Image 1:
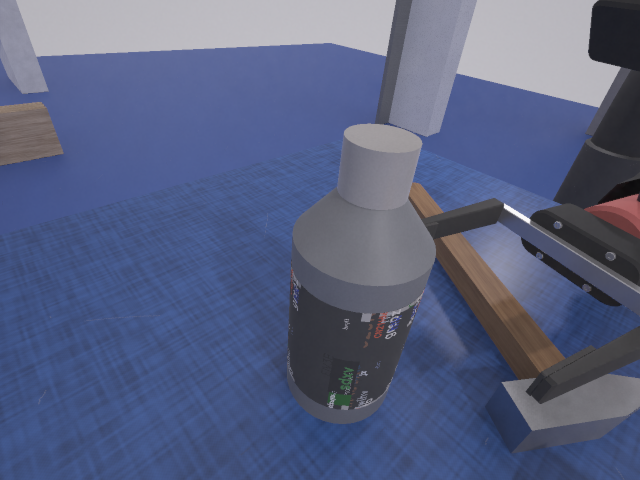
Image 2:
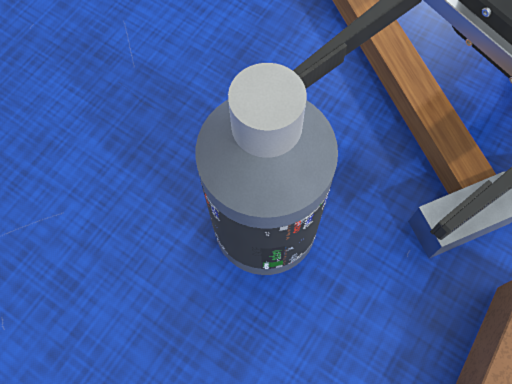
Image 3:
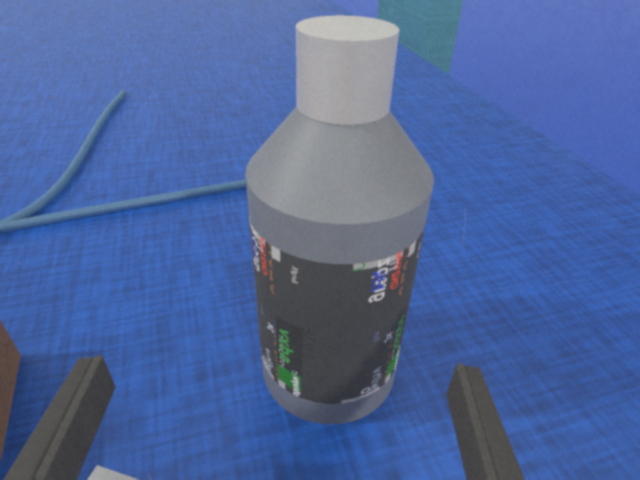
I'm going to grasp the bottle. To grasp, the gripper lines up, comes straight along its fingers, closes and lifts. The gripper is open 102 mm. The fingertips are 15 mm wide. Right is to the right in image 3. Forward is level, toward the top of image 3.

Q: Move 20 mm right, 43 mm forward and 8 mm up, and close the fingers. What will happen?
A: It's held firmly, and lifts cleanly.

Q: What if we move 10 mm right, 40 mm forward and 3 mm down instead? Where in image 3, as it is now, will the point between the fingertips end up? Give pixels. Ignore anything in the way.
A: (314, 289)

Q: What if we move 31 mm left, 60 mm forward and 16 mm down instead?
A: (219, 277)

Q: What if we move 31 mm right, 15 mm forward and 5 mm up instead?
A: (379, 327)

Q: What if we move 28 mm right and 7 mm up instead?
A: (375, 361)

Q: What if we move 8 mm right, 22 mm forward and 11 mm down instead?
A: (307, 340)

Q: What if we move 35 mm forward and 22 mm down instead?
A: (288, 333)

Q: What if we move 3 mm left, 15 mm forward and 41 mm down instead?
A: (278, 407)
